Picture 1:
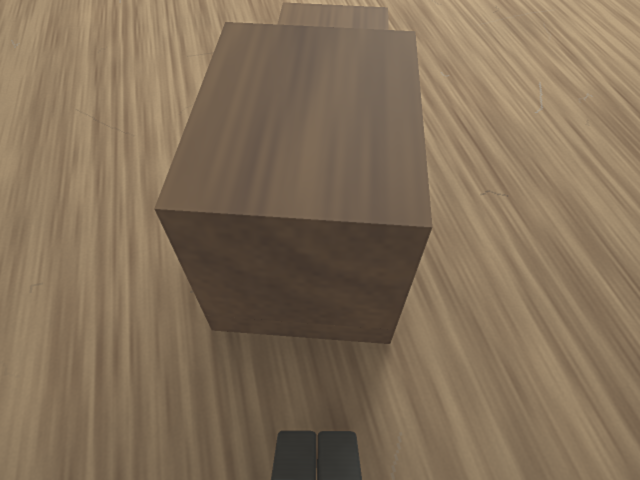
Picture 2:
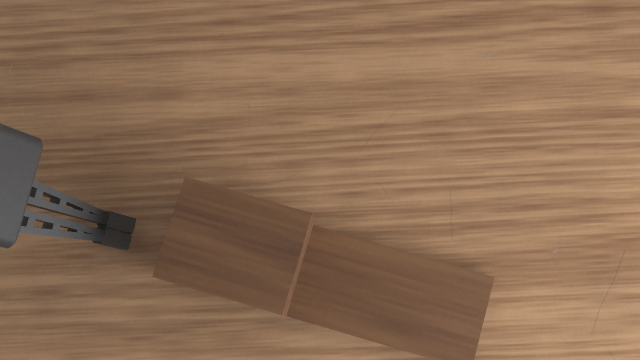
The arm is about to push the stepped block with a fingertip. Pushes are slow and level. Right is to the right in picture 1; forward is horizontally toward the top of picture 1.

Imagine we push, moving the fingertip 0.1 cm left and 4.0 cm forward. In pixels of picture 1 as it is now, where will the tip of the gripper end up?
(315, 296)

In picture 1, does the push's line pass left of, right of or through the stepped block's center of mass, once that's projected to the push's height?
Through it

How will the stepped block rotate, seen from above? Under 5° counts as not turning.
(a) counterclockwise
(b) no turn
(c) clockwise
b

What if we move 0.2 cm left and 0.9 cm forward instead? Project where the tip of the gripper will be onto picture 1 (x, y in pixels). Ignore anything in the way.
(307, 414)

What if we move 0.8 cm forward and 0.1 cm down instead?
(316, 417)

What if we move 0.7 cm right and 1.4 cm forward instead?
(343, 391)
